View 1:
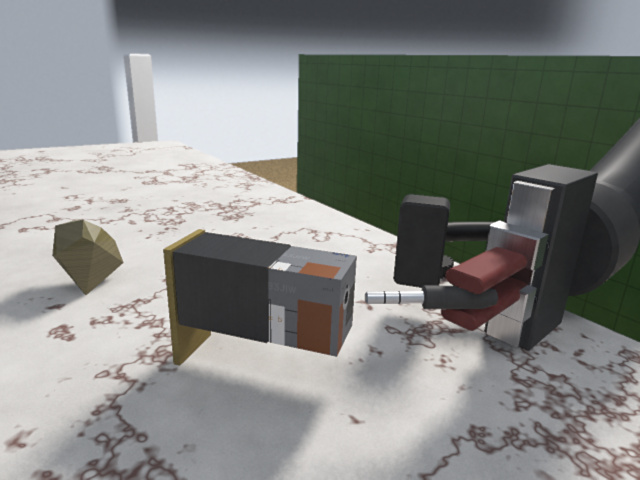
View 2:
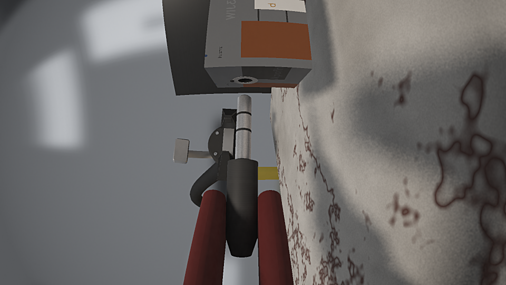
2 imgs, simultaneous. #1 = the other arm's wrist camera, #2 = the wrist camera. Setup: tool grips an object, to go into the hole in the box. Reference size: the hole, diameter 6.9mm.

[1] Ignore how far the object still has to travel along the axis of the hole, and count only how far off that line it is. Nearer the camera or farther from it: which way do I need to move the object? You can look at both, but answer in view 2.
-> Farther from it.
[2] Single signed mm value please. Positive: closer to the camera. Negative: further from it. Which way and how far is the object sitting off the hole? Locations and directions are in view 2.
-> 3.3
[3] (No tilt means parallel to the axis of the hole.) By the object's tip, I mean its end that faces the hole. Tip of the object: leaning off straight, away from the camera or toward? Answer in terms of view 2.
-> Away
